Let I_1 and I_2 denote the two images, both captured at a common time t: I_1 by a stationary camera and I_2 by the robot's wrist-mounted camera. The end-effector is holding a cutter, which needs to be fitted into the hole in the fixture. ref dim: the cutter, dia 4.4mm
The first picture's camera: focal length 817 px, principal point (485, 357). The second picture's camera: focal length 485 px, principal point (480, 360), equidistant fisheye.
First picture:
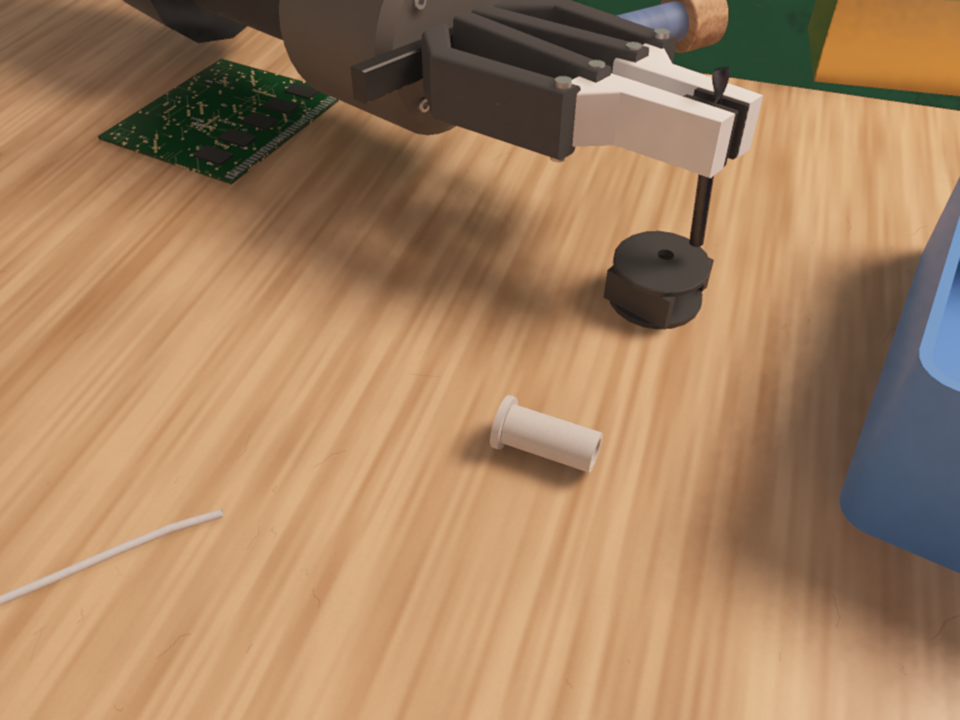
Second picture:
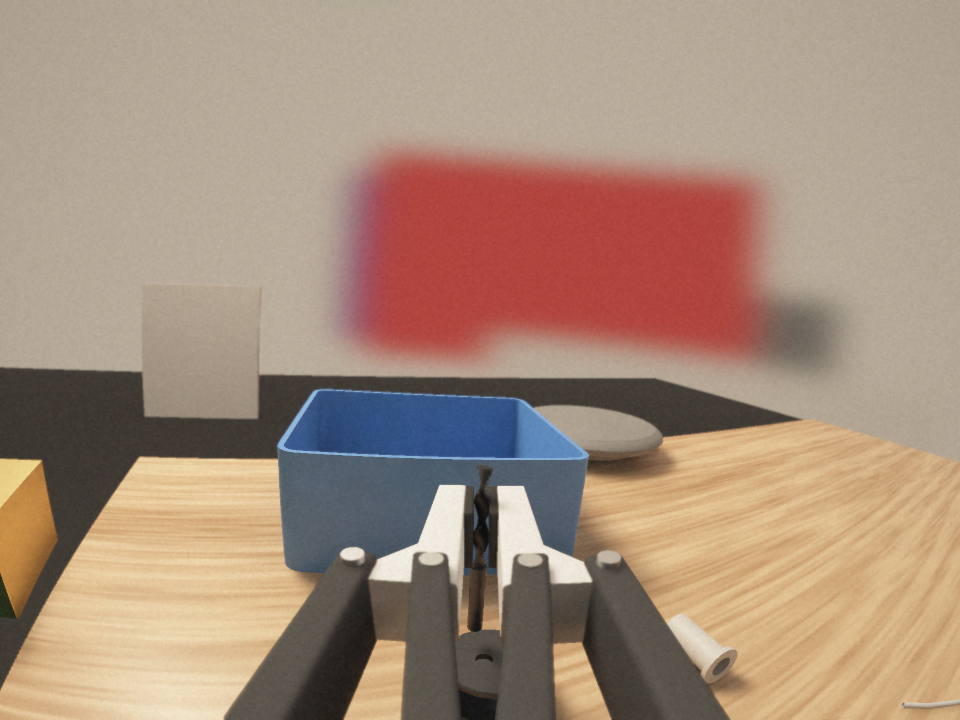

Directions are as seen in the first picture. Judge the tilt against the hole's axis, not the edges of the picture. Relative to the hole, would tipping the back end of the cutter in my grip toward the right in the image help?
Yes
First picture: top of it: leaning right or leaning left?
left
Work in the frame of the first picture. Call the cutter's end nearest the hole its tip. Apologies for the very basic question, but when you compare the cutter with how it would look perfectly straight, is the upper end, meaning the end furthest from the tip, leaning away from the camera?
Yes
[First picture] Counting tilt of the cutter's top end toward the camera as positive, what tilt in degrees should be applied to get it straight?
4°
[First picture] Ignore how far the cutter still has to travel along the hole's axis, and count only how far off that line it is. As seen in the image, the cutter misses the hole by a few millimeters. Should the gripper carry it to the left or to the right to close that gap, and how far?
To the left, 8 mm
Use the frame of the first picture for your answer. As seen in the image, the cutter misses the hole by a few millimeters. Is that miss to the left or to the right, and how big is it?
To the right, 8 mm
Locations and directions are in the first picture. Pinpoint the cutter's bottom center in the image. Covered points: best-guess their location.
(696, 243)
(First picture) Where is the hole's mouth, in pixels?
(665, 254)
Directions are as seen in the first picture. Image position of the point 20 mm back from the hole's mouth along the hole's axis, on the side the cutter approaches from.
(676, 200)
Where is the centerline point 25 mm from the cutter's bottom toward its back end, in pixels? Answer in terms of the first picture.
(707, 168)
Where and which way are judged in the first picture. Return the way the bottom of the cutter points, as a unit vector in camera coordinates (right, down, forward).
[0.05, 0.75, 0.66]
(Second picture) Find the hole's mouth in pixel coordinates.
(484, 659)
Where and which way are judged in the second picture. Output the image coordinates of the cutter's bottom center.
(474, 627)
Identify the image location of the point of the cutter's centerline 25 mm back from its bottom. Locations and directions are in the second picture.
(478, 562)
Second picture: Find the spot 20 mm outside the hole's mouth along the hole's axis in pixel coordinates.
(490, 606)
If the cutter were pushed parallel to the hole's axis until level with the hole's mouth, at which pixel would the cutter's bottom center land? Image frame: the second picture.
(473, 642)
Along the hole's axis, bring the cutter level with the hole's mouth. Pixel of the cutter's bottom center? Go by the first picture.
(692, 259)
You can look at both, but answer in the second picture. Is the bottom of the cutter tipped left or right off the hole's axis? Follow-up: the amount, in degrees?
1° right
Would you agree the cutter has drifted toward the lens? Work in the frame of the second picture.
No
